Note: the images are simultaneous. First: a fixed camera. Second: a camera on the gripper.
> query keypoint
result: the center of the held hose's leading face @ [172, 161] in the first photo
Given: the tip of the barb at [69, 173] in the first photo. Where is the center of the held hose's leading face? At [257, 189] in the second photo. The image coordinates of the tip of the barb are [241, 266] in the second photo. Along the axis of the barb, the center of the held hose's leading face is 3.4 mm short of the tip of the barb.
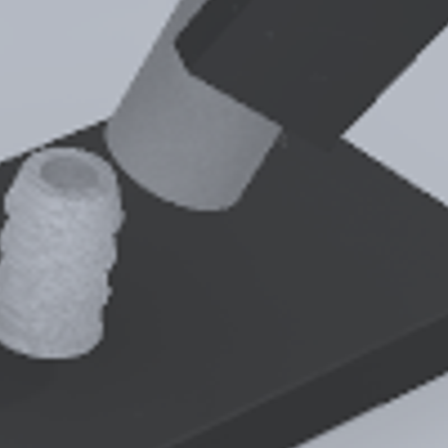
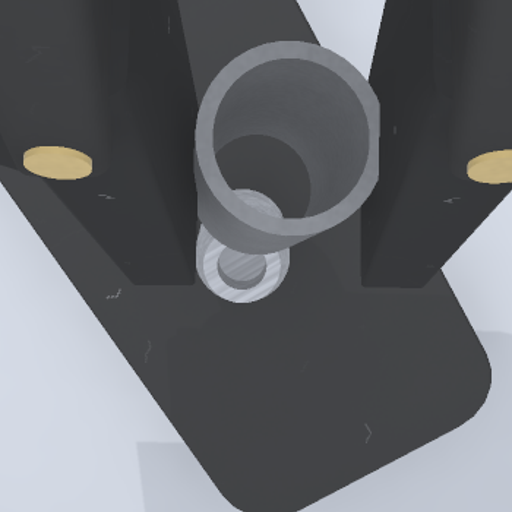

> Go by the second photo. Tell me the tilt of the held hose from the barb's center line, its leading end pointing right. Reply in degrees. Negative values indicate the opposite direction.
-5

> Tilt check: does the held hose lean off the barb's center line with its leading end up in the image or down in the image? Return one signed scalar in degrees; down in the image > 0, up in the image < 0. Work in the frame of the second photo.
17

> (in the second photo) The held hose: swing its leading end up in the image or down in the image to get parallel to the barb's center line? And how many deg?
Up, 17 degrees

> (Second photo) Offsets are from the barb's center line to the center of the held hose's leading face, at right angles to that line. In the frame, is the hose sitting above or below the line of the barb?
Above
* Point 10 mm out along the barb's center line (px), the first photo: [80, 108]
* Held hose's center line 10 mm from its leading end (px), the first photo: [208, 102]
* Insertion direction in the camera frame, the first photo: [-0.05, 0.80, 0.60]
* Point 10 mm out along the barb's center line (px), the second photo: [241, 284]
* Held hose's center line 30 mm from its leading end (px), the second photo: [280, 155]
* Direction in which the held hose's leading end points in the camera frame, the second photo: [-0.10, -0.07, 0.99]
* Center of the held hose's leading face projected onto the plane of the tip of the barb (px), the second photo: [257, 185]
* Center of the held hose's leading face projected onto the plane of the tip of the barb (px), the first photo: [168, 183]
